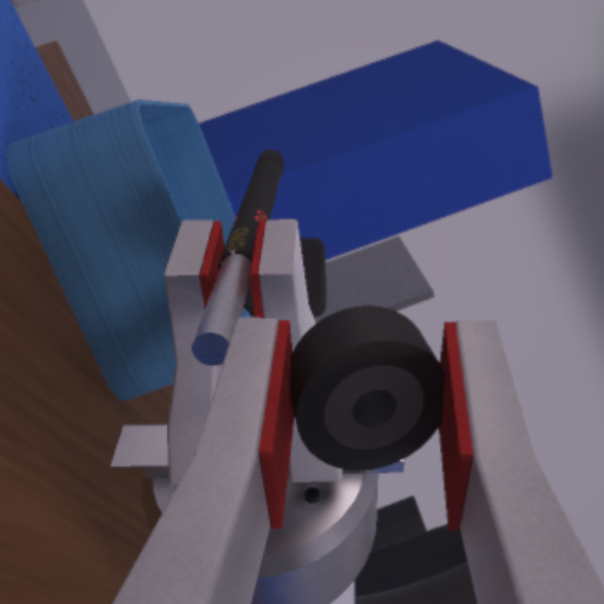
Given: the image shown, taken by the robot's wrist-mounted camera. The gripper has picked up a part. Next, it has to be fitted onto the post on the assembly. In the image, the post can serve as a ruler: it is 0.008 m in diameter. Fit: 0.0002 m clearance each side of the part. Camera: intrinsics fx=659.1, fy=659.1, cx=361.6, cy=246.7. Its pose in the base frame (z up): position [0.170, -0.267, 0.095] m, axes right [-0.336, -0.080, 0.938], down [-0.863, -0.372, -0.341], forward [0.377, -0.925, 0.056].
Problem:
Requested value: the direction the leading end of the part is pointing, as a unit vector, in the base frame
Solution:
[0.76, -0.65, -0.03]
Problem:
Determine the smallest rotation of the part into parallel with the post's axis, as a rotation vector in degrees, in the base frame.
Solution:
[-7, -8, -4]
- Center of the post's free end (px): (211, 349)
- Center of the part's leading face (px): (358, 366)
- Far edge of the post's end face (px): (210, 365)
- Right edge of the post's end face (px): (231, 351)
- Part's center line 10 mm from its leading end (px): (370, 396)
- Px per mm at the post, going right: 5.0
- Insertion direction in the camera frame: [-0.03, -0.41, 0.91]
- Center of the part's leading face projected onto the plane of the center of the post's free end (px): (357, 358)
